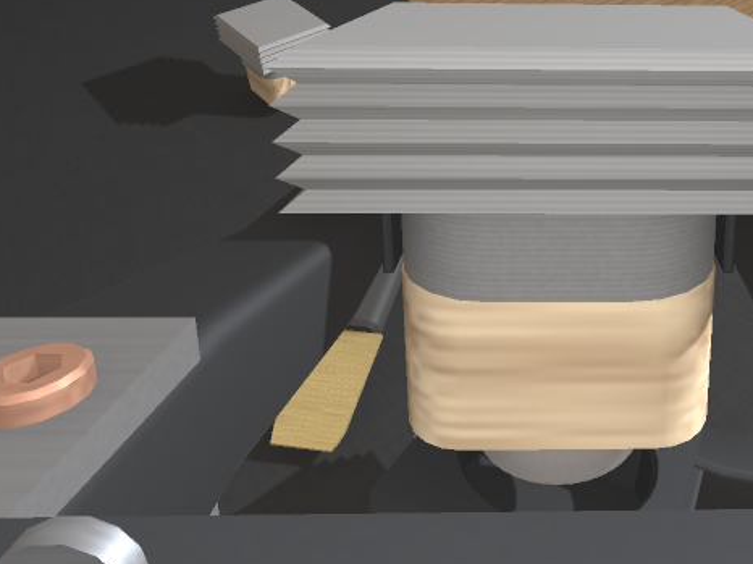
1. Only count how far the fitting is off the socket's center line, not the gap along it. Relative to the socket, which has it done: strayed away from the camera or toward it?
away

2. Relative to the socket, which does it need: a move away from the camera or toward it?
toward

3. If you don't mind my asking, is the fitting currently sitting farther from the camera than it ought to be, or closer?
farther

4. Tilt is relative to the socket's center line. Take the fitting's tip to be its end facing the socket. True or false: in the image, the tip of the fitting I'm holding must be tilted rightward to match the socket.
False

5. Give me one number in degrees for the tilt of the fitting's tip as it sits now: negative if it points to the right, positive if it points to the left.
-8°

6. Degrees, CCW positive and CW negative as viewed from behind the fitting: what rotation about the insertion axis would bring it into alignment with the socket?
-20°

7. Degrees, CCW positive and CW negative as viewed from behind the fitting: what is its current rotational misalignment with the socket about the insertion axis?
20°

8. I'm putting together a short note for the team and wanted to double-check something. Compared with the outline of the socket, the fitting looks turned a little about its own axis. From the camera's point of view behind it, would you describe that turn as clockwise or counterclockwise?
Counterclockwise
